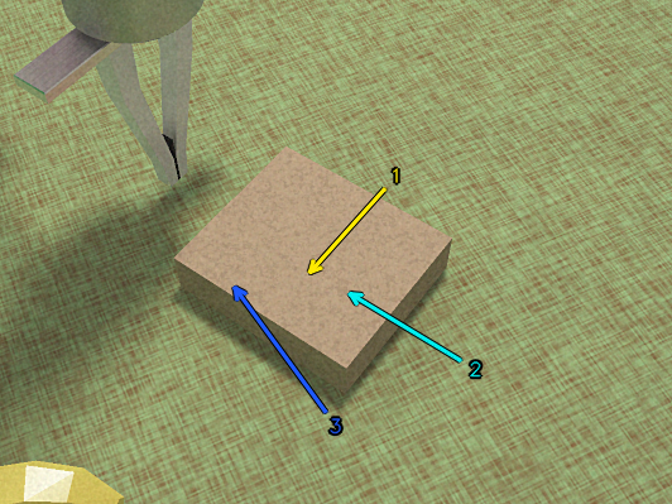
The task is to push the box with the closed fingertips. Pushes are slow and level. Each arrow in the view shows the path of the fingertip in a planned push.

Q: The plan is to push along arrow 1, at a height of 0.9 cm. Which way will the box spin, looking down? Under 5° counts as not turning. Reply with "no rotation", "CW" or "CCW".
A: no rotation
